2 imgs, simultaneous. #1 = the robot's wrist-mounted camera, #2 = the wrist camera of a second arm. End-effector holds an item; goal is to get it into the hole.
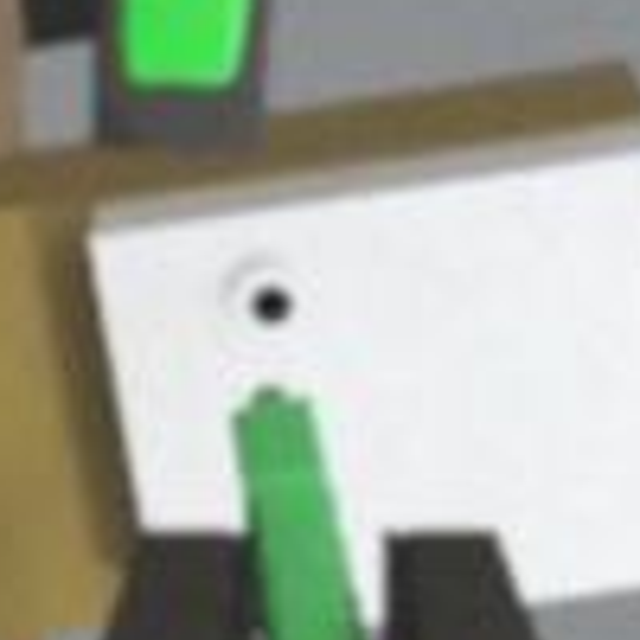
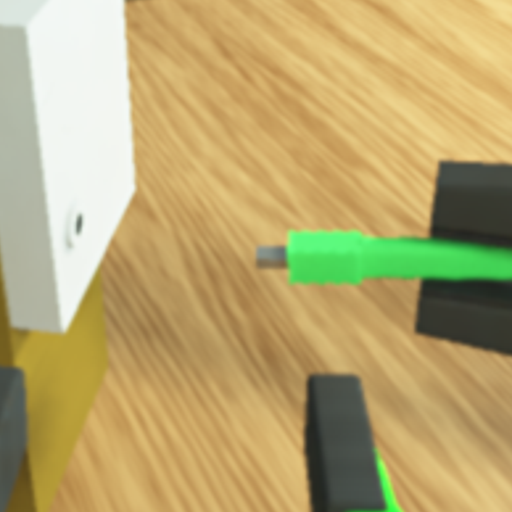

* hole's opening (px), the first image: [271, 305]
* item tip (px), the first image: [270, 402]
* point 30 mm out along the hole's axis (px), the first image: [275, 426]
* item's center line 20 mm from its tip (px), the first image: [291, 517]
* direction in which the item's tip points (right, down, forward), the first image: [-0.11, -0.35, 0.93]
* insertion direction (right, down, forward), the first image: [-0.03, -0.28, 0.96]
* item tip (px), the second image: [257, 257]
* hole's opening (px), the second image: [79, 224]
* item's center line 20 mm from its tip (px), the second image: [371, 257]
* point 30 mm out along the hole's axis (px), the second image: [238, 241]
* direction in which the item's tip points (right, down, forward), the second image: [-0.99, 0.01, 0.12]
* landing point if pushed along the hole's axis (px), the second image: [71, 237]
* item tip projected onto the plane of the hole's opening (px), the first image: [266, 266]
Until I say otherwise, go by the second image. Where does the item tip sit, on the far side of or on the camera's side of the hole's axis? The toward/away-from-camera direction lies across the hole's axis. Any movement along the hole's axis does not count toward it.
camera's side
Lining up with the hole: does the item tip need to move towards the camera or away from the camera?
away
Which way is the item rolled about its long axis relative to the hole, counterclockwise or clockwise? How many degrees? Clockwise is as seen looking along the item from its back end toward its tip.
Can't tell exactly from this view: probably between 29 degrees clockwise and 8 degrees counterclockwise. I'd look again from closer, or from another side.
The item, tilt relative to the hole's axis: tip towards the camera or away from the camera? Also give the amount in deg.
2 degrees towards
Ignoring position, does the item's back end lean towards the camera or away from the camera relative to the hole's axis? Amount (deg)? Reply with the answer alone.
2 degrees away
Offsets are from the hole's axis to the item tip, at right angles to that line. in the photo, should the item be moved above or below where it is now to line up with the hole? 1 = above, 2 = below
1
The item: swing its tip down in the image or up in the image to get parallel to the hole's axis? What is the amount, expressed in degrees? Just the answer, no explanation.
6 degrees up
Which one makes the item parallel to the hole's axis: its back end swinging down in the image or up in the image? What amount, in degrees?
6 degrees down
